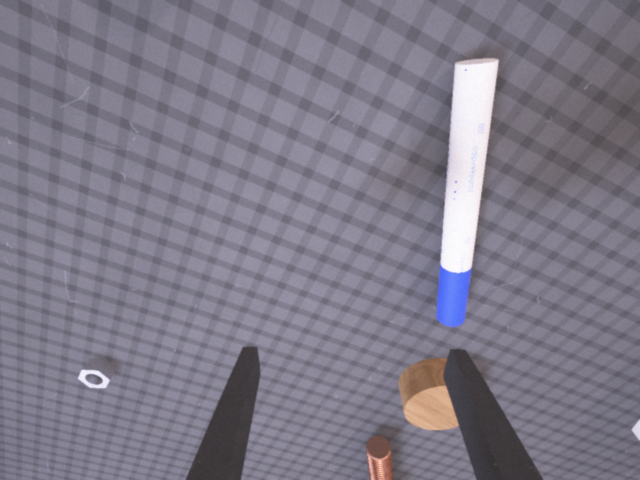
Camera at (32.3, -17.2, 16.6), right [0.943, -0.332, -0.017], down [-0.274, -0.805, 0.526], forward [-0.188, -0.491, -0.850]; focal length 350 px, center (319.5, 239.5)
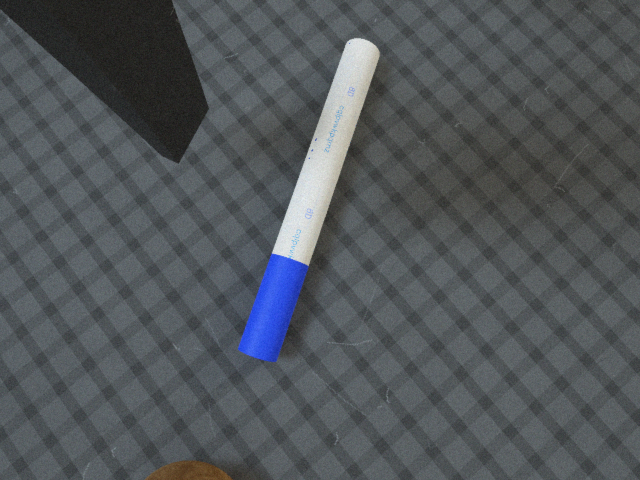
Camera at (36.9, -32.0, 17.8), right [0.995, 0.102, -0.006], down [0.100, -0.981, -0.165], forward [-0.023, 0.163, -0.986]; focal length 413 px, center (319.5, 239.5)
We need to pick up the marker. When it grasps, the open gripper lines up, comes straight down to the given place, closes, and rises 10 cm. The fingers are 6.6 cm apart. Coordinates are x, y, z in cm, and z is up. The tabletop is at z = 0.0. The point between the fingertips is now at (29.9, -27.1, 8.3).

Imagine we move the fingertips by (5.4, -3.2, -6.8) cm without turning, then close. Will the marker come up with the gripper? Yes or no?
No

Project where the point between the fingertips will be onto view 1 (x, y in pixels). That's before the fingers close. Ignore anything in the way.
(459, 272)

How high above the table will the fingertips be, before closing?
1.6 cm
